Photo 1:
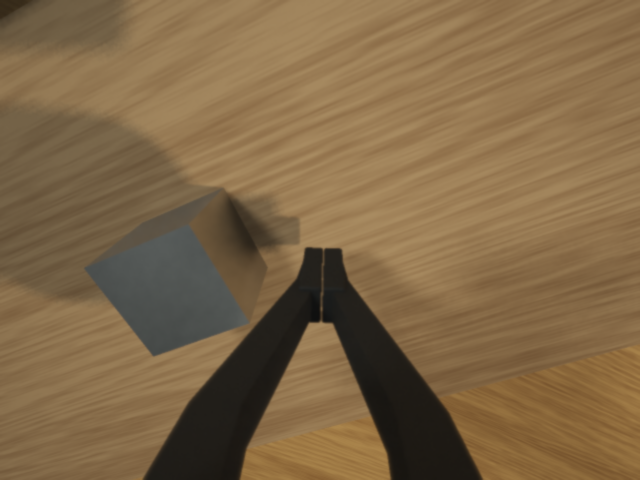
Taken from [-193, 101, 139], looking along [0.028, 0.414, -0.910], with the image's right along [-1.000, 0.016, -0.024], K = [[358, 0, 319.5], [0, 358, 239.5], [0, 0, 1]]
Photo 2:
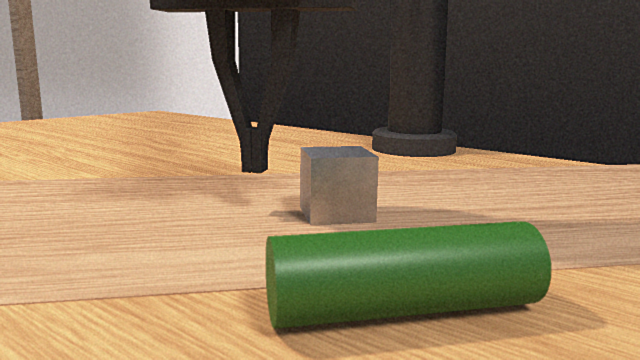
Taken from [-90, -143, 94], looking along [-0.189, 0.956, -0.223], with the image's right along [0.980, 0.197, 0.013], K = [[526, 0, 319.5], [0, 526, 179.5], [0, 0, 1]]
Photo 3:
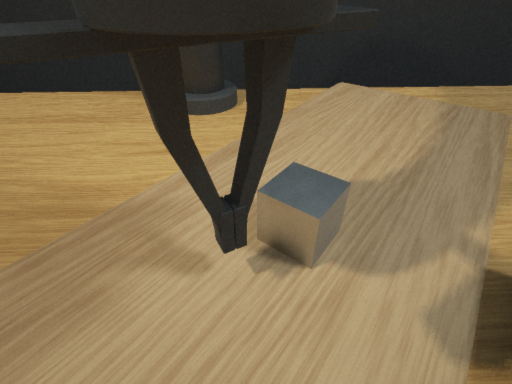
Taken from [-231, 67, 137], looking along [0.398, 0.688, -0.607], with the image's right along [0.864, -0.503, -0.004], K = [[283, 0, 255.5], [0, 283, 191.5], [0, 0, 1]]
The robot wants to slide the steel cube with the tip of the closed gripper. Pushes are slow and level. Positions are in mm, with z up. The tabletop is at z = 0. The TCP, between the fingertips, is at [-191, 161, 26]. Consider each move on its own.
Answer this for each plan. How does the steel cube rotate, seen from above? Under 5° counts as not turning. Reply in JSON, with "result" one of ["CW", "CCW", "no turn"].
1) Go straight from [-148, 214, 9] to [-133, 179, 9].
{"result": "CW"}
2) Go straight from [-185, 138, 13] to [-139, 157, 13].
{"result": "CCW"}
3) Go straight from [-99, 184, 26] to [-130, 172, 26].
{"result": "no turn"}
